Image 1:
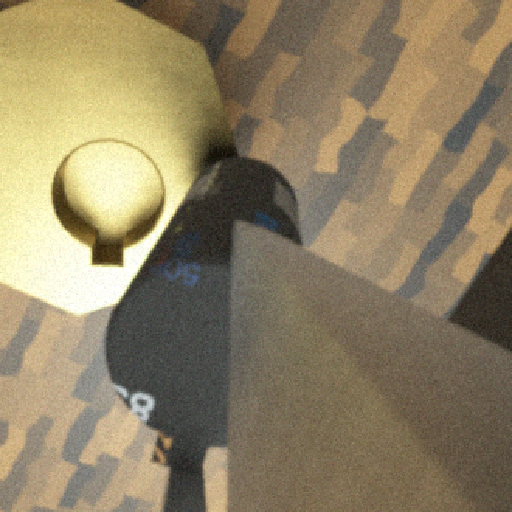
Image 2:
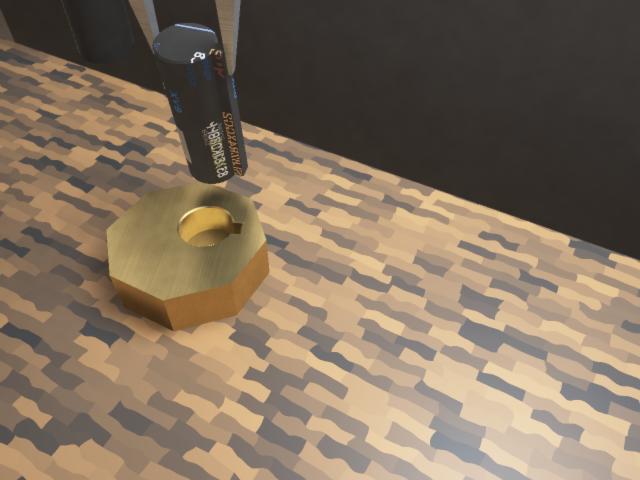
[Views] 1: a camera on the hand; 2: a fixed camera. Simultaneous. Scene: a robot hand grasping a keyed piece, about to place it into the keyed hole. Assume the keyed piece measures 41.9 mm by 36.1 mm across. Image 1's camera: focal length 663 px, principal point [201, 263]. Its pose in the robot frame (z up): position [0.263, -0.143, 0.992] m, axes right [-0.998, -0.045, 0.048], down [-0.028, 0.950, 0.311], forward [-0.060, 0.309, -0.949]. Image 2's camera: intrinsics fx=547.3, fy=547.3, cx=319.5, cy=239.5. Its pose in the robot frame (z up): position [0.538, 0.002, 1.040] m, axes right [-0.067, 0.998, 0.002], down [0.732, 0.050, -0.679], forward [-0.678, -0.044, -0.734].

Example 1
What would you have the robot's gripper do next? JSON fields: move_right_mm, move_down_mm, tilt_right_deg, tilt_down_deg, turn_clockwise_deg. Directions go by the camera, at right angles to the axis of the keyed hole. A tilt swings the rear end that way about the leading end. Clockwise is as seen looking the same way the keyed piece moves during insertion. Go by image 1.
{"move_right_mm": -43.0, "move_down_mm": -2.0, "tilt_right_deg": 9, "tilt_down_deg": 0, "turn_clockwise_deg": -11}
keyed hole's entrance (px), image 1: [108, 196]
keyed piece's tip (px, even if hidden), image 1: [240, 213]
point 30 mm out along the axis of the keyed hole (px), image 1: [100, 218]
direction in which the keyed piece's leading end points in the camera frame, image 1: [0.11, -0.31, 0.94]
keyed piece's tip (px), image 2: [214, 165]
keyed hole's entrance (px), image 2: [205, 225]
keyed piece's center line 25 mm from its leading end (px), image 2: [208, 140]
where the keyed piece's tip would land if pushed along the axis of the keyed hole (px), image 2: [218, 183]
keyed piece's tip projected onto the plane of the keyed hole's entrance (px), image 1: [235, 201]
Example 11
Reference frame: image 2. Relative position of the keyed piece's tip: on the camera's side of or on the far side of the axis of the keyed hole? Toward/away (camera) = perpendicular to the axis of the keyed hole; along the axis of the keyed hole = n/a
far side
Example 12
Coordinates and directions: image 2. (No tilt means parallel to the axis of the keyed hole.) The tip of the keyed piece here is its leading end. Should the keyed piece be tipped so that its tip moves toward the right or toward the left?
Its tip should move toward the left.
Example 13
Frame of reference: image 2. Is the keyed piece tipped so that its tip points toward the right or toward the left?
Its tip points toward the right.
